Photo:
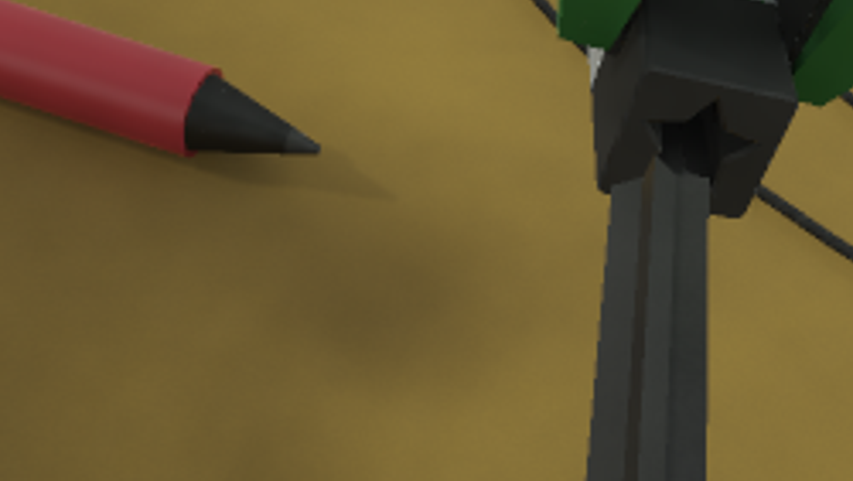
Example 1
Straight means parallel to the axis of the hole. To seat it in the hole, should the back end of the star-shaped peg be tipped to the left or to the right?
right

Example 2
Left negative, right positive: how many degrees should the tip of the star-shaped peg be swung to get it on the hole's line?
-6°

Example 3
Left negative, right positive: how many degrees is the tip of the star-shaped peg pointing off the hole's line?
6°

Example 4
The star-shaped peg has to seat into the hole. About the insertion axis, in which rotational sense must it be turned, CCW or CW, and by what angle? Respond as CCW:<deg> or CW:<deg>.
CW:26

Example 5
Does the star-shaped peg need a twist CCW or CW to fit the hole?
It needs a 26° twist CW.

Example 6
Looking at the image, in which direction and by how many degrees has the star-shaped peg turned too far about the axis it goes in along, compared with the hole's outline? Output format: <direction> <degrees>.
counterclockwise 26

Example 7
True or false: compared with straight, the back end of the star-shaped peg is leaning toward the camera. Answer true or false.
true

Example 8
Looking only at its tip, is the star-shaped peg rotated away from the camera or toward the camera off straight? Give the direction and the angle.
Away from the camera, 2°

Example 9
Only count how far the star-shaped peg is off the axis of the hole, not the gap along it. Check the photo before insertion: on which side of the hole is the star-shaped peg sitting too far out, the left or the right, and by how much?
The left, 4.5 mm

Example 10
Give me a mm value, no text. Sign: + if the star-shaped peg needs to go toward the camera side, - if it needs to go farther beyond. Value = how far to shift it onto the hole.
-4.7

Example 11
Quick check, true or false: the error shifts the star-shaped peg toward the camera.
True

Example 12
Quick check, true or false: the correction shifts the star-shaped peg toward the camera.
False
